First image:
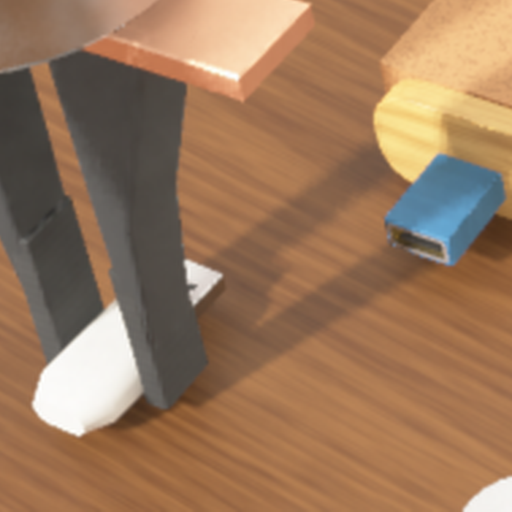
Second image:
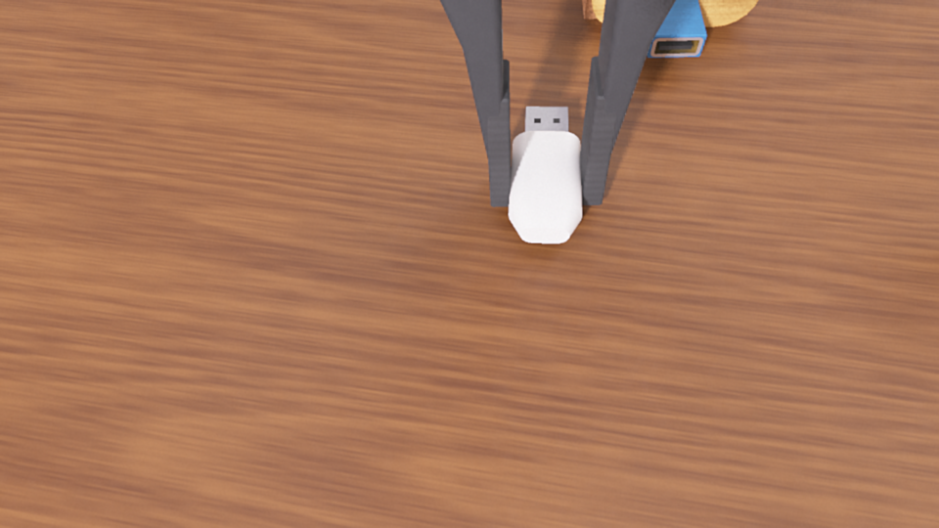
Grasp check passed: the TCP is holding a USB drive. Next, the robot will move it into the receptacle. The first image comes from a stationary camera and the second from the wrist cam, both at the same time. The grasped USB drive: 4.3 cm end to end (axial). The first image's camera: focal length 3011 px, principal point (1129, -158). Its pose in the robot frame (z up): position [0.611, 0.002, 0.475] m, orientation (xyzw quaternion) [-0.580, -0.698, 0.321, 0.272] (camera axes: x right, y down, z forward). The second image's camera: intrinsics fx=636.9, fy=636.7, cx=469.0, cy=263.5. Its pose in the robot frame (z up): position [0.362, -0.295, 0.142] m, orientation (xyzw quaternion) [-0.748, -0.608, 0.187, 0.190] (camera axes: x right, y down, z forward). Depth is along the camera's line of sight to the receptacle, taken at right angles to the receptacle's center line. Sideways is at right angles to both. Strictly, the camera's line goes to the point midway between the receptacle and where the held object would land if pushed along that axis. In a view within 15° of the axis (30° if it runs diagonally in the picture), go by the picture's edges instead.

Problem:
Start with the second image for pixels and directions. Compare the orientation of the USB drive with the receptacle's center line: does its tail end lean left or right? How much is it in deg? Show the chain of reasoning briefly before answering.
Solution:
Tip at (546, 112)
30 mm back along its center line: (545, 194)
If it were straight, that would be at (551, 196)
The difference has a component of 4.8 px left
At about 3.85 px/mm, that's 4.8 / 3.85 = 1.2 mm
Its tail end leans asin(1.2 / 30) = 2° that way, so its tip points right
So: 2° left
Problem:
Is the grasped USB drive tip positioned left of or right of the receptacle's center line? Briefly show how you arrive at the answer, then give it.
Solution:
Tip at (546, 112), receptacle at (676, 47)
Gap along the axis ≈ 21.5 mm
Pushed straight in, it lands at (544, 59)
Its miss has a component of 133.3 px left
Scale that way ≈ 3.47 px/mm
Offset = 133.3 / 3.47 = 38.4 mm
So: Left
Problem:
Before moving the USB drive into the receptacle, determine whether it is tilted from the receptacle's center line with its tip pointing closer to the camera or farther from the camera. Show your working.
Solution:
Tip at (546, 112)
30 mm back along its center line: (545, 194)
If it were straight, that would be at (551, 196)
The difference has a component of 3.0 px closer to the camera
At about 2.34 px/mm, that's 3.0 / 2.34 = 1.3 mm
Its tail end leans asin(1.3 / 30) = 2° that way, so its tip points farther from the camera
So: Farther
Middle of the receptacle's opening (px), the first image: (417, 243)
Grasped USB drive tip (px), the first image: (201, 272)
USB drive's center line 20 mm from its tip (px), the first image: (137, 337)
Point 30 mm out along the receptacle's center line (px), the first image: (334, 347)
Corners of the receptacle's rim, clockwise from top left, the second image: (657, 40), (700, 39), (695, 53), (653, 54)
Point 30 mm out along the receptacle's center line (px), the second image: (692, 123)
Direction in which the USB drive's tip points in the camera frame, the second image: [0.08, -0.84, 0.53]
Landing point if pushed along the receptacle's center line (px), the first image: (263, 201)
